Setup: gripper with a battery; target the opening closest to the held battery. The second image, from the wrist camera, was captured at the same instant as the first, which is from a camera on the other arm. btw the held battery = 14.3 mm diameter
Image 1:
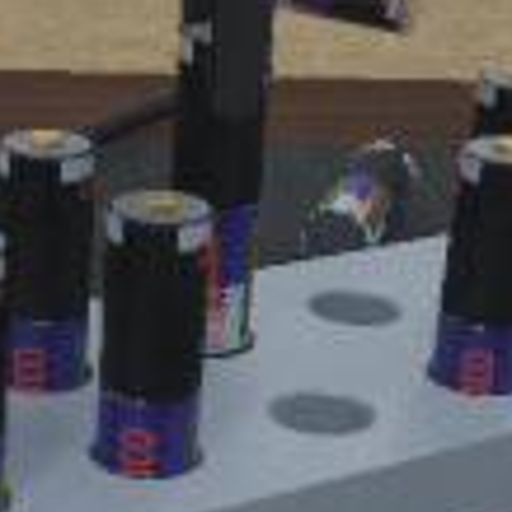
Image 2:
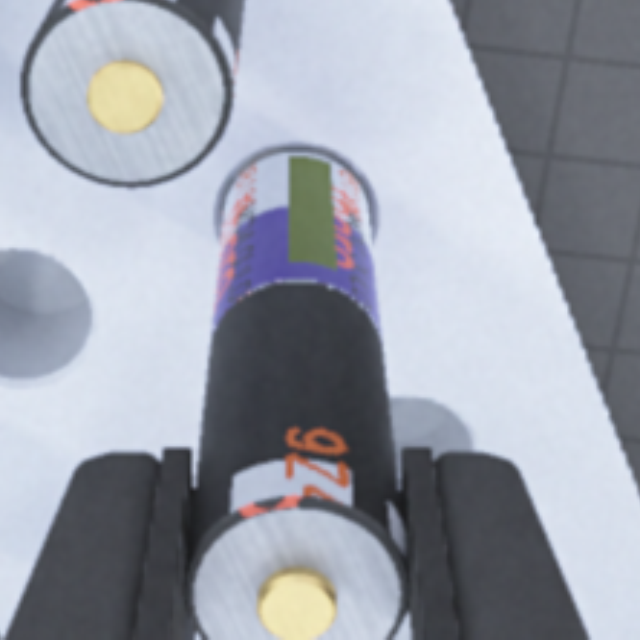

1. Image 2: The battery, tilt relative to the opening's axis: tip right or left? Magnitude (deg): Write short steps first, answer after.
Tip at x=296, y=216
50 mm back along its center line: x=297, y=596
If it were straight, that would be at x=296, y=595
The difference has a component of 0.8 px right
At about 16.01 px/mm, that's 0.8 / 16.01 = 0.0 mm
Its rear end leans asin(0.0 / 50) = 0° that way
Final answer: 0°

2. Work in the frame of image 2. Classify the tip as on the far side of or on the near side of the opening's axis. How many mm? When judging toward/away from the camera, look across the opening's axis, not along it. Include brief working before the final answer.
Image 2: tip at x=296, y=216, opening at x=296, y=218
Image 1: tip at x=204, y=337, opening at x=205, y=337
Let g be the gap along the axis, d the offset away from image 2's camera, and s the offset to the right in image 2
s ≈ 0.0 mm
In image 2 it looks -0.1 mm out along the axis: 0.46 g + 0.89 d = -0.1
In image 1 it looks 0.1 mm out along the axis: 0.92 g + 0.09 d + 0.38 s = 0.1
Solving: g = 0.1 mm, d = -0.2 mm
Final answer: 0.2 mm to the near side

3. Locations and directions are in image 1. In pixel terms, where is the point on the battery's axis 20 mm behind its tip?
x=212, y=220

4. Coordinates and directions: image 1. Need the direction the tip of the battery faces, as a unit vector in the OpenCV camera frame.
[-0.03, 0.90, 0.44]

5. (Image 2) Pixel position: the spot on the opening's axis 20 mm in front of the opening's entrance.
x=296, y=330

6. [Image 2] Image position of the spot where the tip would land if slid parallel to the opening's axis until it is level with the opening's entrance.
x=296, y=215

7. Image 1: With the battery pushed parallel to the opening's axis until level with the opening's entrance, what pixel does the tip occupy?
x=204, y=337
